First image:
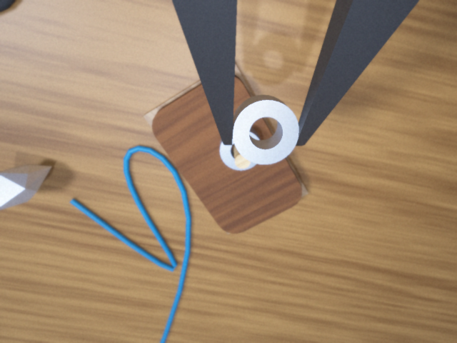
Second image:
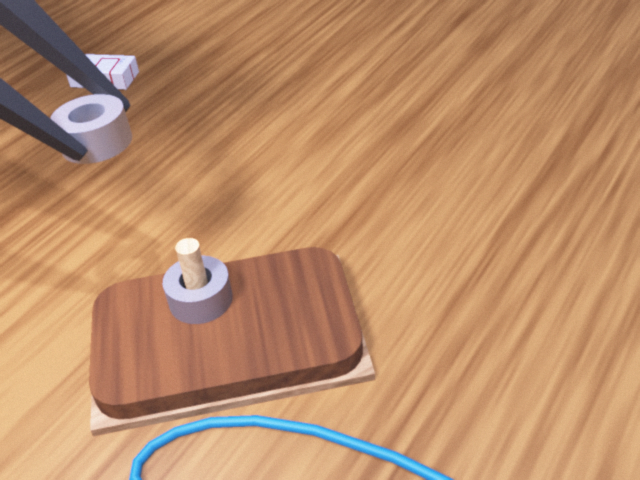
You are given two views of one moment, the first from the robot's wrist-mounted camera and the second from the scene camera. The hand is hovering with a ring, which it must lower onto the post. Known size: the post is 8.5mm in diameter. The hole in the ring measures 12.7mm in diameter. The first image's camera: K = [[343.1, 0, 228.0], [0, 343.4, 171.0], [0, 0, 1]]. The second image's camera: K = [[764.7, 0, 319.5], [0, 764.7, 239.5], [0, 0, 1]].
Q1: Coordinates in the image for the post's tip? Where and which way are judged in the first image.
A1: [242, 161]

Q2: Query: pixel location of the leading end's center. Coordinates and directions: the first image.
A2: [262, 125]

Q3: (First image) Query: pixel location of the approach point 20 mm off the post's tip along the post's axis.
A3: [244, 177]

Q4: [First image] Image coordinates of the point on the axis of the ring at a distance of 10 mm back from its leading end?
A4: [265, 131]

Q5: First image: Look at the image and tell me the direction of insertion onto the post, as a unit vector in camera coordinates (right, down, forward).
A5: [-0.01, -0.41, 0.91]

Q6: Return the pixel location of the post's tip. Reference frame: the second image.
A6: [187, 246]

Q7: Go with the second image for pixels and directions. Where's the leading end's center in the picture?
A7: [97, 144]

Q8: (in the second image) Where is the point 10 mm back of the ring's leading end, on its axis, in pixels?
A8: [88, 119]

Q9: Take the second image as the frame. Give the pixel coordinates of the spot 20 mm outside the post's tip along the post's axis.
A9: [176, 203]

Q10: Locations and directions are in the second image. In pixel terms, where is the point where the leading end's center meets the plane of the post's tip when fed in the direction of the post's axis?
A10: [122, 221]

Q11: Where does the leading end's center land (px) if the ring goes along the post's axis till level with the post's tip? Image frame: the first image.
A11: [254, 105]

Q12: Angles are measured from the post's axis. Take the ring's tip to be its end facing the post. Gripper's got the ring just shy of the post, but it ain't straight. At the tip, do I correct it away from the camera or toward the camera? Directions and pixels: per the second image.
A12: Away

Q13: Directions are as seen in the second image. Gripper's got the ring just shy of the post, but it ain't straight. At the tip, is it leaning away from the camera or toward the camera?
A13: Toward

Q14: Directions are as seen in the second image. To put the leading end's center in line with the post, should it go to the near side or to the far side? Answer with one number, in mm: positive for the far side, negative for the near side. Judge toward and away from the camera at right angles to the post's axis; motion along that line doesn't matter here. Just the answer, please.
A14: -23.9

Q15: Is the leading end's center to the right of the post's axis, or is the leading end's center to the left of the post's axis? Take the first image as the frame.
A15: Right

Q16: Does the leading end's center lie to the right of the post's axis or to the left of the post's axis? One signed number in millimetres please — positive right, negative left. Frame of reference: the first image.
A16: 12.2
